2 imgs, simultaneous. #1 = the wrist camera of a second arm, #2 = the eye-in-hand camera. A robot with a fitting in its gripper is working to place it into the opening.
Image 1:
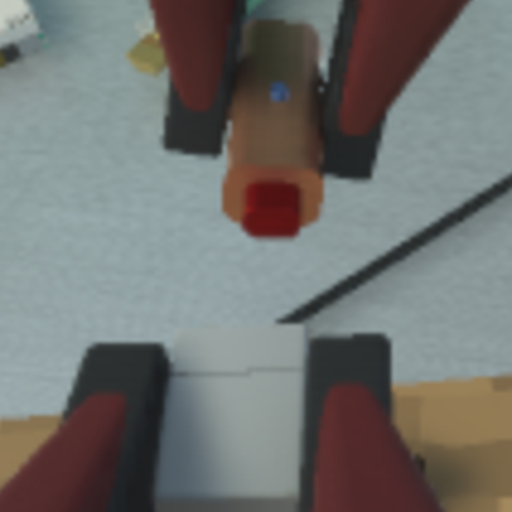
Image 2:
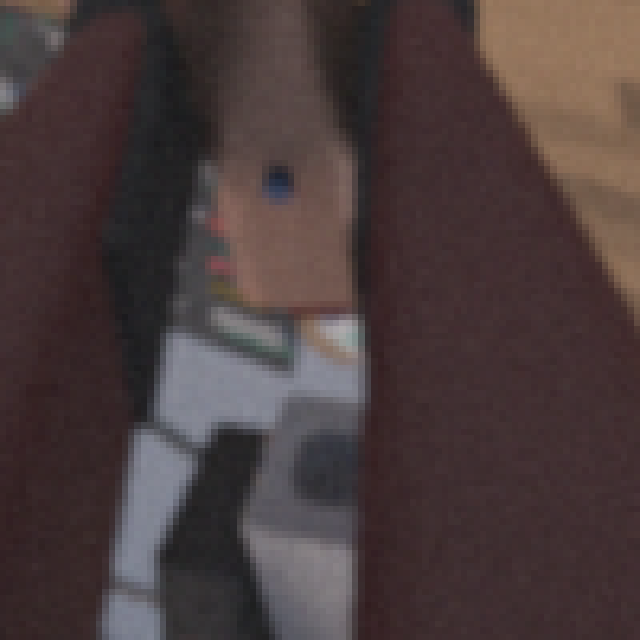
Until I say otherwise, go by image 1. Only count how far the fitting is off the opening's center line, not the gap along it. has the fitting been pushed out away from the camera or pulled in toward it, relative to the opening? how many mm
pushed out away from the camera, 2.9 mm
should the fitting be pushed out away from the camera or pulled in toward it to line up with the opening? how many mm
pulled in toward the camera, 2.9 mm
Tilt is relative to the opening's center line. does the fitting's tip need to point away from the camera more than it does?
yes
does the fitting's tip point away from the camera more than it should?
no
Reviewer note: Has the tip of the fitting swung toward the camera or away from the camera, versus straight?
The tip has swung 2.0° toward the camera.
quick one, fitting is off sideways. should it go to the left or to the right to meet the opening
to the left
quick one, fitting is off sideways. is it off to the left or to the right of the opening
to the right
